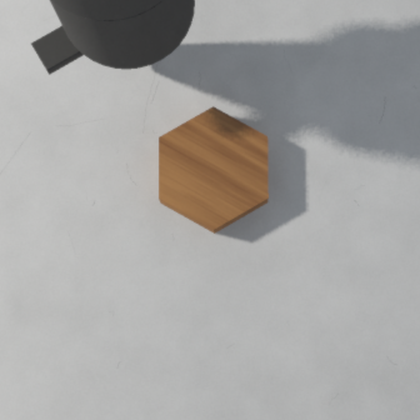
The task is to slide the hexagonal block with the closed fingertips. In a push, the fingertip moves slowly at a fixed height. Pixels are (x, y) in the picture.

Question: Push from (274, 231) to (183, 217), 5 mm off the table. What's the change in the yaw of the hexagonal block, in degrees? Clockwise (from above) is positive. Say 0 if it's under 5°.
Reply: 28
